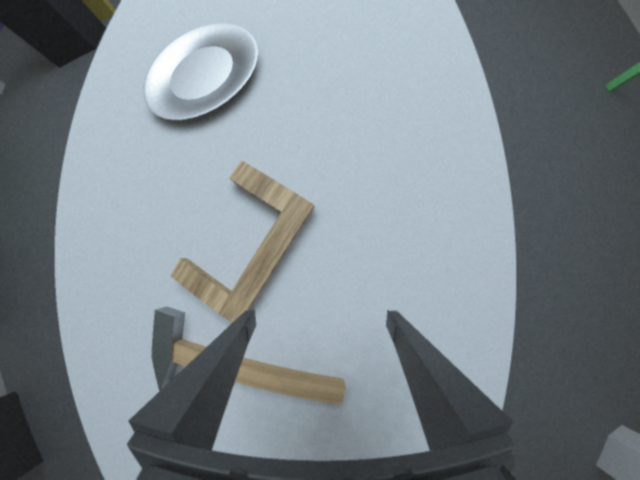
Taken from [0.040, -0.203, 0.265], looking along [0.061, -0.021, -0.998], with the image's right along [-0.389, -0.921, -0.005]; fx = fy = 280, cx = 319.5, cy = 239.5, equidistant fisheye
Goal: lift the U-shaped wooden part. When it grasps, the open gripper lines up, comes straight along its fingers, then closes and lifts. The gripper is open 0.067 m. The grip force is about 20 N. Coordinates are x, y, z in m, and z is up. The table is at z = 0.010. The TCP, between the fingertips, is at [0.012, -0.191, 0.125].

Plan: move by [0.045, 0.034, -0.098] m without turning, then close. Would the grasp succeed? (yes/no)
no
